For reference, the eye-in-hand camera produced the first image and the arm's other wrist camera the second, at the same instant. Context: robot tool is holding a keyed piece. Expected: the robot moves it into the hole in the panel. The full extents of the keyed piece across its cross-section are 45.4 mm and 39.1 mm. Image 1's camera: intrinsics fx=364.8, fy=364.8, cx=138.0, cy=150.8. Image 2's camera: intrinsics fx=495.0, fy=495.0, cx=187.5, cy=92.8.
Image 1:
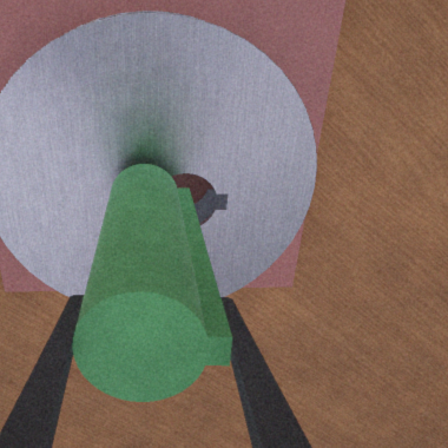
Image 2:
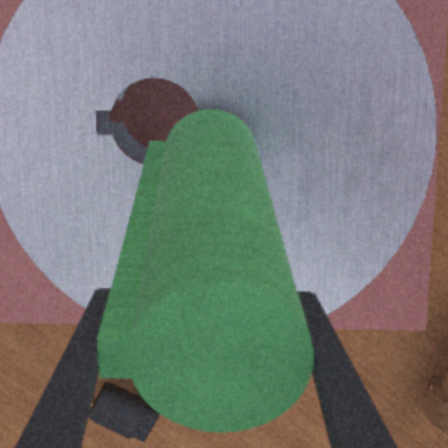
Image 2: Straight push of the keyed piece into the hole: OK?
Not yet. Swing the keyed piece's back end 7° toward the top of the picture, pivoting on its tip. Move the keyed piece 24.9 mm to the left and 10.7 mm toward the top of the picture. Then push it straight in.
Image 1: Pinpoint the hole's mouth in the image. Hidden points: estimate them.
[184, 202]
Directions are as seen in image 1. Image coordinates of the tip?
[144, 195]
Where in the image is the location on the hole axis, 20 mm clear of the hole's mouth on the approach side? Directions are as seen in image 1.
[188, 221]
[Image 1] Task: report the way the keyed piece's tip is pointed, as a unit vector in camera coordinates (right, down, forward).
[0.02, -0.28, 0.96]
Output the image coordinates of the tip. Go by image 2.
[210, 152]
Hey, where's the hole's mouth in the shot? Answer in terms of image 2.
[154, 122]
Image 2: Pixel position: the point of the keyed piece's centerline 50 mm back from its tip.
[213, 213]
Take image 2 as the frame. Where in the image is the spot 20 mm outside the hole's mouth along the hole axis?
[148, 133]
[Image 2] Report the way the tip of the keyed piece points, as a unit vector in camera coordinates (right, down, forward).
[0.02, -0.28, 0.96]
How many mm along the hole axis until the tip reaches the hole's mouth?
9.7 mm
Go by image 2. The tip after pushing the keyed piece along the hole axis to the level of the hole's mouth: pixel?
[210, 146]
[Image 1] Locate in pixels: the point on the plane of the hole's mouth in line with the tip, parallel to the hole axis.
[143, 187]
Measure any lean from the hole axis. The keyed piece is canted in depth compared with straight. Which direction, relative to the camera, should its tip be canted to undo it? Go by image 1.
Toward the camera
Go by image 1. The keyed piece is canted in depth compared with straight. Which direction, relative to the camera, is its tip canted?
Away from the camera
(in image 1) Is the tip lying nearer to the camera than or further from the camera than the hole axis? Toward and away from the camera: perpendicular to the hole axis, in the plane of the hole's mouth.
nearer
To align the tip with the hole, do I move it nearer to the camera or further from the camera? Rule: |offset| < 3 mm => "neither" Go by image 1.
further
